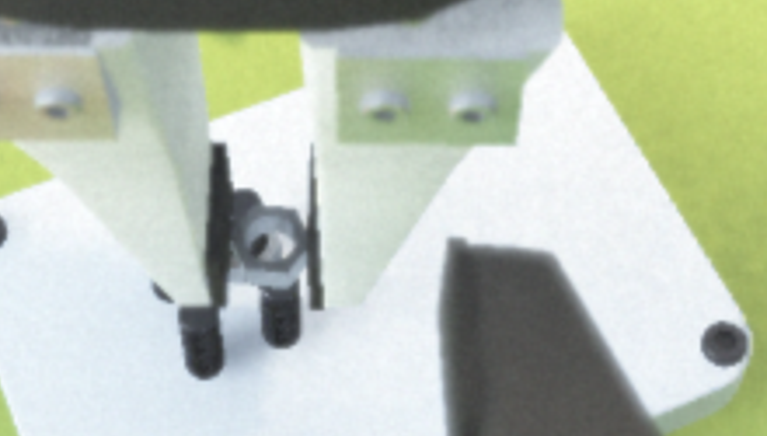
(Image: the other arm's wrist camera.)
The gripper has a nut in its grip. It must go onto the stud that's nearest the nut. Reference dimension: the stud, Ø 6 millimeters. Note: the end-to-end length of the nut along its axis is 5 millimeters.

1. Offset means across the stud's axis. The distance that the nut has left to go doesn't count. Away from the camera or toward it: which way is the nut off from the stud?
toward
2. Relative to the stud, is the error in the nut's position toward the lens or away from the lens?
Toward the lens
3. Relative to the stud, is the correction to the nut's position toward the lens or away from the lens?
Away from the lens
